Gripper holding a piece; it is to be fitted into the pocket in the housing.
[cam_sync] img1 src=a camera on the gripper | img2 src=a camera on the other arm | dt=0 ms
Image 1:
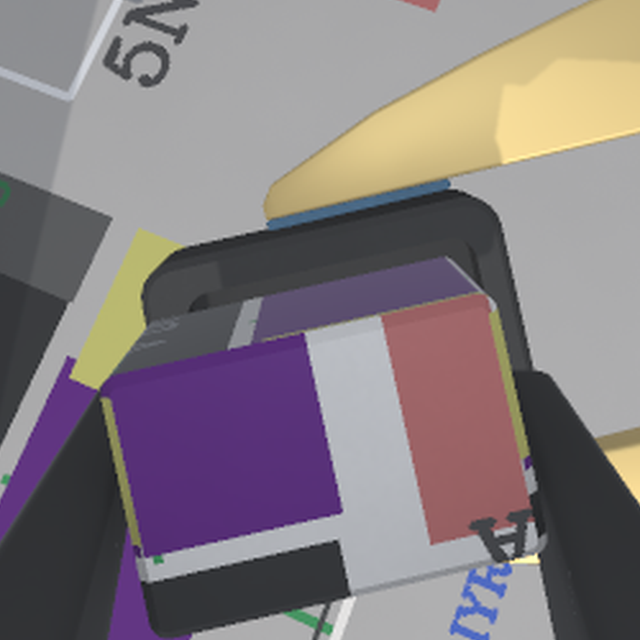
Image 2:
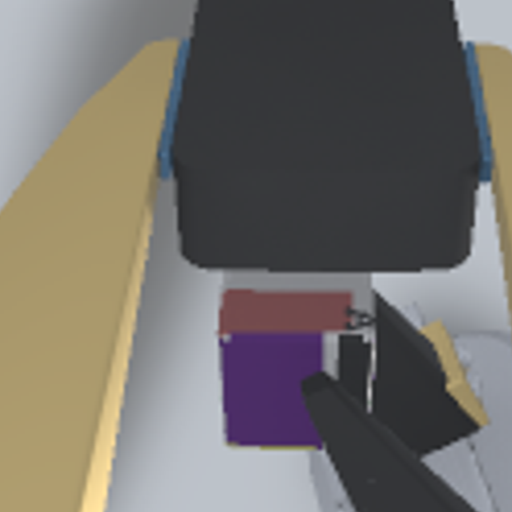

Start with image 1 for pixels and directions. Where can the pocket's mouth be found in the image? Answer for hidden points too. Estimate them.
[349, 364]
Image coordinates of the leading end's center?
[321, 390]
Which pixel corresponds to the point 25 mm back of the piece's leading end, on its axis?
[324, 468]
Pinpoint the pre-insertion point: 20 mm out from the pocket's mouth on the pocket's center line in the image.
[357, 409]
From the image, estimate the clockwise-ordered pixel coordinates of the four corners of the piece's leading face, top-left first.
[153, 329], [446, 263], [488, 451], [194, 517]
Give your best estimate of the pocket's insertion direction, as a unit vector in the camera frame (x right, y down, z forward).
[-0.02, 0.02, 1.00]
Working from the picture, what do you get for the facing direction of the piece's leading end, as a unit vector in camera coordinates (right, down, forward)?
[-0.02, 0.02, 1.00]
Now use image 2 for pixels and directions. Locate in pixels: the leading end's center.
[297, 258]
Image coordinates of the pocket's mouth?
[315, 168]
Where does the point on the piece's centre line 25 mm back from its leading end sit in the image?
[297, 374]
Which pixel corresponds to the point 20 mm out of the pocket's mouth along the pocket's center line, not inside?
[314, 278]
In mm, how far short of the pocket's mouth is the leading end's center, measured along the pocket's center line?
19.0 mm
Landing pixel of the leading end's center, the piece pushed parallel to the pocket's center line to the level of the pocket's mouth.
[297, 153]
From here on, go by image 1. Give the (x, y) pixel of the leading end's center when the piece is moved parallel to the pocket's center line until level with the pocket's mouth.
[319, 350]
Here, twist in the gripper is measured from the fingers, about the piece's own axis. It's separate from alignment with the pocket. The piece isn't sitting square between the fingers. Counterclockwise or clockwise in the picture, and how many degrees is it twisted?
Counterclockwise, 11°
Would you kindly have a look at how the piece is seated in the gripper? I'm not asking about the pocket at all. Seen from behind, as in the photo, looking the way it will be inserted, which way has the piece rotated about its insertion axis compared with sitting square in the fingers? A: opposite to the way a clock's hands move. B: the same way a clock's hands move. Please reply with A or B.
A
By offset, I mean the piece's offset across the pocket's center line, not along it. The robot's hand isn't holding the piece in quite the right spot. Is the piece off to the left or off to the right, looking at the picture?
It's off to the left.
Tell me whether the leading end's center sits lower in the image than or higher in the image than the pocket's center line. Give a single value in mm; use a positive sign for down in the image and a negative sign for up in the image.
-1.7
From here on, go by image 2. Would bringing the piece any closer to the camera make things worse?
No
